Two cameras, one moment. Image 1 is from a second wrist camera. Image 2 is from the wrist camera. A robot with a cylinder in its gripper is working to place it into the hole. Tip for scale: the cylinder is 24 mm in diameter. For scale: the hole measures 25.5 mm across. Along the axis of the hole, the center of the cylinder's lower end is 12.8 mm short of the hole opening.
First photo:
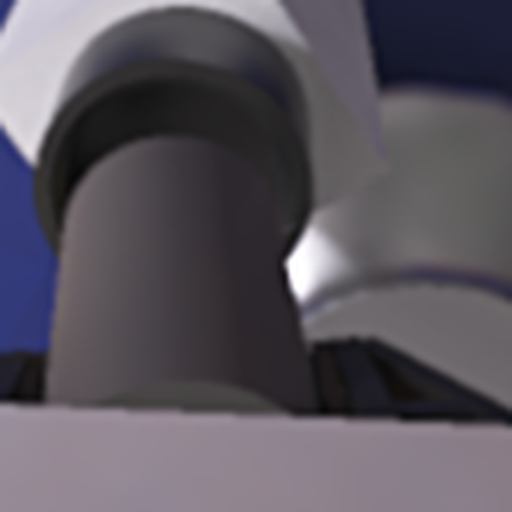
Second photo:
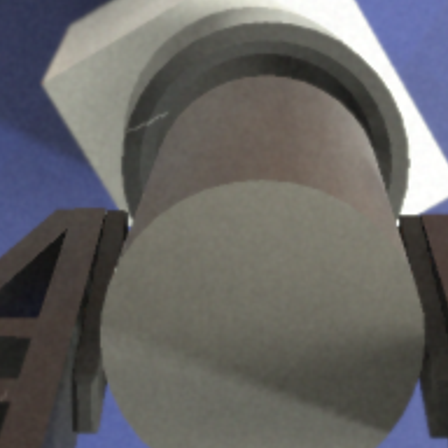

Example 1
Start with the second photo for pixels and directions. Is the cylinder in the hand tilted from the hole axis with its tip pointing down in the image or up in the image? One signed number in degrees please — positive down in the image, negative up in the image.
-1
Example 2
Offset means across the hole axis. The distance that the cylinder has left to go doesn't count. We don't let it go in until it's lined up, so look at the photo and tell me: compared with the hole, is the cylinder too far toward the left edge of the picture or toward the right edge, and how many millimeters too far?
Toward the left edge, 1.0 mm
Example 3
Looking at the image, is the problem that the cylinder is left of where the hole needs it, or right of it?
It's left of it.
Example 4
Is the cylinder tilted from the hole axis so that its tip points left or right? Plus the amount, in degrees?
5 deg right
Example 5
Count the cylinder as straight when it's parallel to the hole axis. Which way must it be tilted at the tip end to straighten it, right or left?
left
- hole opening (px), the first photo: [172, 192]
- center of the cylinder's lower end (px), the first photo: [174, 239]
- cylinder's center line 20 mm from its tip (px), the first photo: [177, 323]
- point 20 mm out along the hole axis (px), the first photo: [160, 269]
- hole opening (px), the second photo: [266, 166]
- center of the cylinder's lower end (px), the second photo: [266, 187]
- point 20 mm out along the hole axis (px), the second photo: [281, 201]
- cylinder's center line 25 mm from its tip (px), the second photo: [264, 245]
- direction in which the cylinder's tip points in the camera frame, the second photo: [0.01, -0.17, 0.99]
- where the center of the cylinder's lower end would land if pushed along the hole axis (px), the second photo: [257, 166]
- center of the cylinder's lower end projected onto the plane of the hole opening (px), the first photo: [180, 192]
